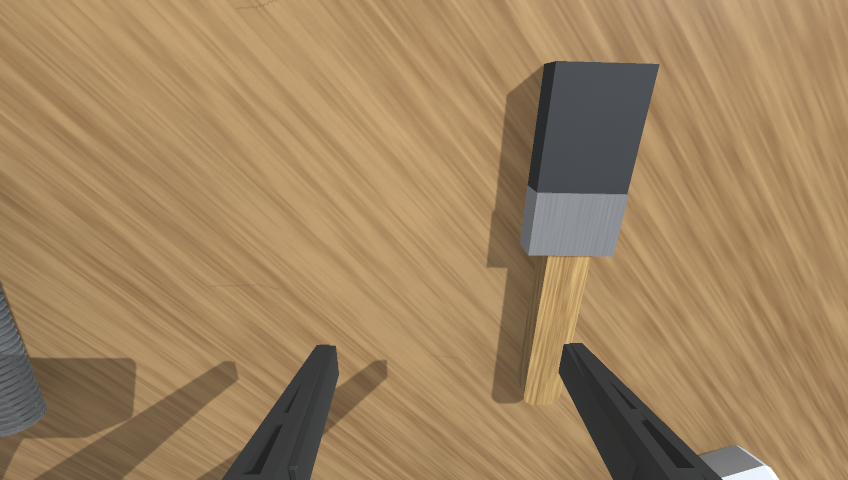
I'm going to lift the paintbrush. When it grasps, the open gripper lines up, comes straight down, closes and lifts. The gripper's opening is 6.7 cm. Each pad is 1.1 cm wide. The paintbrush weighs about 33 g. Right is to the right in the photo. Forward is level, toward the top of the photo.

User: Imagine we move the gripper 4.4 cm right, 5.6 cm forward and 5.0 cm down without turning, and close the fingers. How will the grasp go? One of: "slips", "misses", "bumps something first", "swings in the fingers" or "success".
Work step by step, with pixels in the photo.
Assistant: Open fingertips: (470, 144) and (649, 145)
Their height above the table: 0.9 cm
Way in: clear.
The fingers overlap it by 0.3 cm from their tips.
Width at the pads: 3.5 cm
Once gripped, the pads press on it about 5° from head-on.
Weight: about 33 g
Center of mass: (566, 241), 4.0 cm horizontally from the middle of where it's gripped
The pads can hold that.
Answer: success

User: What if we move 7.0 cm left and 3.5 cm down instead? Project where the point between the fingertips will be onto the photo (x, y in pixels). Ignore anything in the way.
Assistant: (261, 299)

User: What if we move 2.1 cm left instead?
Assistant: (379, 359)

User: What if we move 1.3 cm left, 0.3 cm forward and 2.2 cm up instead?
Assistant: (405, 413)

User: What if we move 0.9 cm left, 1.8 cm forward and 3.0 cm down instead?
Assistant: (419, 260)
